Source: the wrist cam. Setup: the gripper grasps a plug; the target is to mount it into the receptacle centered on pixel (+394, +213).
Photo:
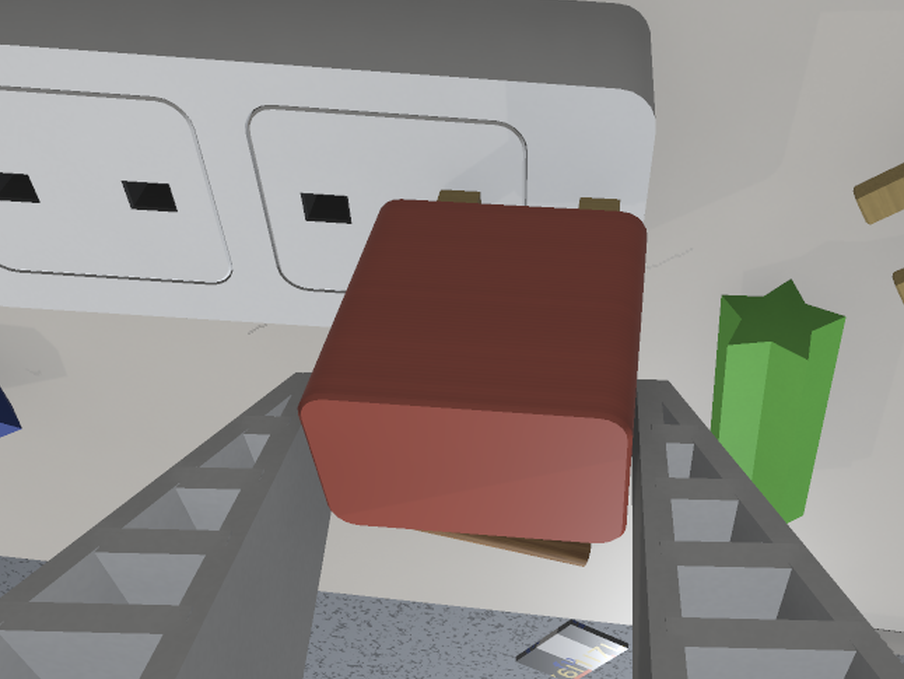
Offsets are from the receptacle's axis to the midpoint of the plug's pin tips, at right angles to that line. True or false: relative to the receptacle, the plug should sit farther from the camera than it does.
True
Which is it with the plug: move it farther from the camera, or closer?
Move it farther from the camera, 8 mm.
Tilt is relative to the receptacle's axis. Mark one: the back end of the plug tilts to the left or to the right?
left
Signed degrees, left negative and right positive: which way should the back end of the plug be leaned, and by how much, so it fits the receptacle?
+3.7°
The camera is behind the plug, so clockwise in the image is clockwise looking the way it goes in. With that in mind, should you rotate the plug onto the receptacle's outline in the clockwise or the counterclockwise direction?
Rotate it in the clockwise direction.
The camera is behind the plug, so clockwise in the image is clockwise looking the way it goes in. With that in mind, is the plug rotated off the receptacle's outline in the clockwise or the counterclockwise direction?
It's rotated off in the counterclockwise direction.
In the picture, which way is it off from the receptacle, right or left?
right
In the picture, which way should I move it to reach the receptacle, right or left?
left
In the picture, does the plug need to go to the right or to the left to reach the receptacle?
It needs to go to the left.
